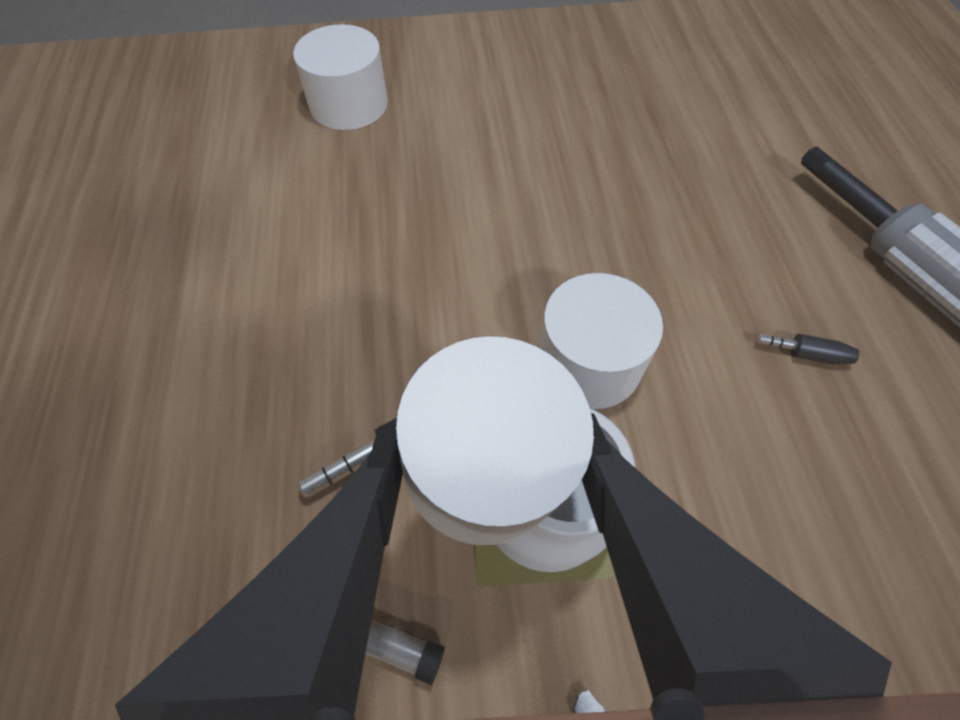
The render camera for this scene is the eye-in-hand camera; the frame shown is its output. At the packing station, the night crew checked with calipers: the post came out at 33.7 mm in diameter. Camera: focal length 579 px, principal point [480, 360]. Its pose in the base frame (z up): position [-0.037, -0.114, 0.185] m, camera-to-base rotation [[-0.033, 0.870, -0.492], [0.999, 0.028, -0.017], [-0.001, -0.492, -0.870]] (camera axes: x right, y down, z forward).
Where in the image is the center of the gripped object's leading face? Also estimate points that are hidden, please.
[483, 461]

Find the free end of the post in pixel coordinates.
[568, 465]

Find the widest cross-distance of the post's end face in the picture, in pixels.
132

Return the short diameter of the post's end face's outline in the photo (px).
123

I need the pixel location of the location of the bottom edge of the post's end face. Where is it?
[573, 532]

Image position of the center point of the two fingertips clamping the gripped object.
[487, 440]

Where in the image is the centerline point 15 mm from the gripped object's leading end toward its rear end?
[489, 444]

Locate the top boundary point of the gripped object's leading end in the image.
[483, 387]

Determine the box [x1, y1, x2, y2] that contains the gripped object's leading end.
[403, 387, 563, 545]

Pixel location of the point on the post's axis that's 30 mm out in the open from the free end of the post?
[590, 429]

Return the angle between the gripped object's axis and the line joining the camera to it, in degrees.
15

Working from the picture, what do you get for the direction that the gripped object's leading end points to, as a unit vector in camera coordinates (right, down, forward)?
[-0.08, 0.41, 0.91]

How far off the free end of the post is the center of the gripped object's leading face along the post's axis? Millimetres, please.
4.1 mm

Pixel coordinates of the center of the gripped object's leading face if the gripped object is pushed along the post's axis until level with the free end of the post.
[483, 465]

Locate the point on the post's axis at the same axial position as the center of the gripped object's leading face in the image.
[571, 461]

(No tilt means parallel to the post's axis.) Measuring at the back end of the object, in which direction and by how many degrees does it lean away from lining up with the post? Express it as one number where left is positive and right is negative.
-4°

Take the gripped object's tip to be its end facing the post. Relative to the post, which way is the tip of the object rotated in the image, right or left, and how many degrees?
Left, 4 degrees

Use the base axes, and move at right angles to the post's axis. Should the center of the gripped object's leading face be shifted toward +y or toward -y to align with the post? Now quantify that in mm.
21.4 mm +y

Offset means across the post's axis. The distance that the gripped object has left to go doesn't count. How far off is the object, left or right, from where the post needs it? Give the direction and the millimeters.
21.4 mm left

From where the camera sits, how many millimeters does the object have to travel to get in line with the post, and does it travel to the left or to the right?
21.4 mm, to the right

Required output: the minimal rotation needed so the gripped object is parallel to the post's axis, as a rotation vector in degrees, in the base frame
[4, 0, 0]

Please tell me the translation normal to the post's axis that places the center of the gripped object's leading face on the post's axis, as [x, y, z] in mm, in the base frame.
[-0.8, 21.4, -0.1]

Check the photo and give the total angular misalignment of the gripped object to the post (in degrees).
4

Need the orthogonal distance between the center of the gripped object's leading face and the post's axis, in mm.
21.4
